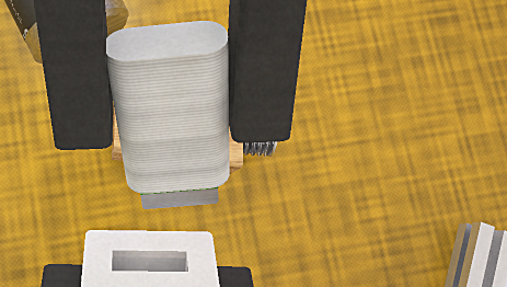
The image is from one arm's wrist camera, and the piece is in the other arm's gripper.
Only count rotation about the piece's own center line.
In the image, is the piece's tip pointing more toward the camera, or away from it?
away
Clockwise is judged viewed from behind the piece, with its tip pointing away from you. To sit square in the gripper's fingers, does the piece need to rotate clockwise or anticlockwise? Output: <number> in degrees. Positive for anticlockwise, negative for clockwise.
0
